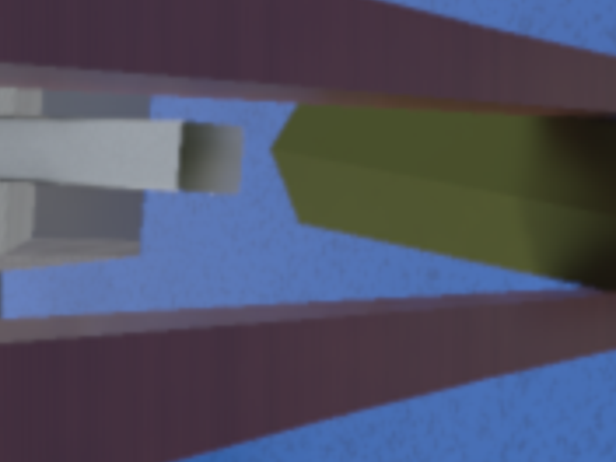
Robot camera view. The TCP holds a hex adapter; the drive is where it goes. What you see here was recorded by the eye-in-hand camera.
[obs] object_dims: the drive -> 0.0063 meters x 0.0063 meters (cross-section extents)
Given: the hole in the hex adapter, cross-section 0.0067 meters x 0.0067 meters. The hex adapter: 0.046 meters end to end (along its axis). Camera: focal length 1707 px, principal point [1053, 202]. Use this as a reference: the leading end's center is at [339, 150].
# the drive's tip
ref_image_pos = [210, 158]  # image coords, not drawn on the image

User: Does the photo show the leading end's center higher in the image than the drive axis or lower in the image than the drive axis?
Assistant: Higher
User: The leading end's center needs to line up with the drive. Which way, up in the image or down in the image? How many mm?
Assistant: 1 mm down
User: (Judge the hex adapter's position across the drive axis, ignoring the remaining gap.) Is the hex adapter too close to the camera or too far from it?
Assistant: Too far
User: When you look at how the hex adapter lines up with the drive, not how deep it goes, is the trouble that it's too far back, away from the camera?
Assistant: Yes
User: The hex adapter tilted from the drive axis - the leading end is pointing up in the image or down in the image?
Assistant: Up
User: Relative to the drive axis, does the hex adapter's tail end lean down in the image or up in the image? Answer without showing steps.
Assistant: Down
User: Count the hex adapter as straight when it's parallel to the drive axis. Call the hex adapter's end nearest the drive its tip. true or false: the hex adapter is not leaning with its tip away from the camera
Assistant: true
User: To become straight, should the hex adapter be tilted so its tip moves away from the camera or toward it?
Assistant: It should be tilted so its tip moves away from the camera.
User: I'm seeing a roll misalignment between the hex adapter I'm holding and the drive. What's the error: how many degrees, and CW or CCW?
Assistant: 3° CCW
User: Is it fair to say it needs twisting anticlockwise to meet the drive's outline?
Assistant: No
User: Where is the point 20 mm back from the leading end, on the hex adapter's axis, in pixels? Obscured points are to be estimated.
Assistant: [505, 181]
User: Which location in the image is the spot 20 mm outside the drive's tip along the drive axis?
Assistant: [361, 164]
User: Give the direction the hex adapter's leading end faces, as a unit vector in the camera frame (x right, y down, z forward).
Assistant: [-0.89, -0.15, 0.44]
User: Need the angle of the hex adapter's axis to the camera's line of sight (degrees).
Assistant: 41
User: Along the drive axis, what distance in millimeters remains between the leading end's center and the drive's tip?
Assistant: 12 mm
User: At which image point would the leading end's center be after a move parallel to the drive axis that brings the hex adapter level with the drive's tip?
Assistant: [251, 147]
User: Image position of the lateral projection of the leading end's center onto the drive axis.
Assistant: [299, 161]
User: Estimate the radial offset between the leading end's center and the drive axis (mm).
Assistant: 4
